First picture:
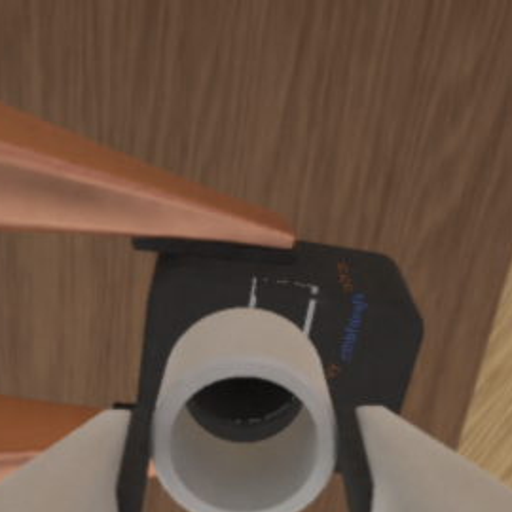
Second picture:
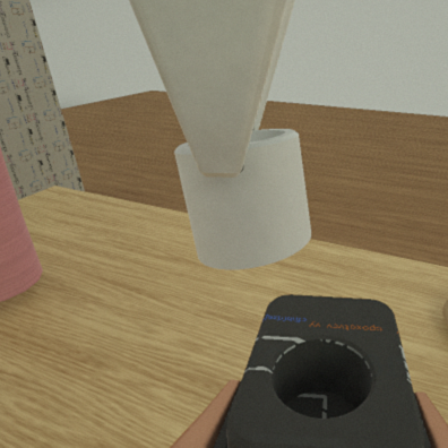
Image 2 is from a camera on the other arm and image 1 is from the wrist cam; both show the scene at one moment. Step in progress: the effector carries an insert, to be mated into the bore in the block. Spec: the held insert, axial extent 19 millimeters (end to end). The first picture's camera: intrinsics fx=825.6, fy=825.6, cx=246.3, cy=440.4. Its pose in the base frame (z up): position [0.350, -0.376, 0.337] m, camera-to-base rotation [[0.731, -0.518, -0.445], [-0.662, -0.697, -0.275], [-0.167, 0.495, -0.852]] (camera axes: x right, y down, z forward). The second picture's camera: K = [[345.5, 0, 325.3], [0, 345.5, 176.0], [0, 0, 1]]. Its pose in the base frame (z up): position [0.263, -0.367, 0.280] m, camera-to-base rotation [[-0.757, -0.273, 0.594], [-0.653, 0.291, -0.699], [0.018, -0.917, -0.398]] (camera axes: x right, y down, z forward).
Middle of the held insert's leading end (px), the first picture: (244, 385)
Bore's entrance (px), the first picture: (243, 371)
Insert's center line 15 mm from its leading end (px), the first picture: (244, 432)
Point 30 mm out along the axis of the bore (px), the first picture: (244, 475)
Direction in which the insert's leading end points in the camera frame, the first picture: [0.00, -0.41, 0.91]
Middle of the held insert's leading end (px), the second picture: (256, 240)
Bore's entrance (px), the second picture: (322, 370)
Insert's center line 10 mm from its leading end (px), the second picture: (246, 188)
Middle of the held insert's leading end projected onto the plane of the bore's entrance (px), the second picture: (257, 374)
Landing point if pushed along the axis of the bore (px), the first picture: (242, 296)

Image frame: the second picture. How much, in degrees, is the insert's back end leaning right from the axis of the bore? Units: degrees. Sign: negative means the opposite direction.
-9

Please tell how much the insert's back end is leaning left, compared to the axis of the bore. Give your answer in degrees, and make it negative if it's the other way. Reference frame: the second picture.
9
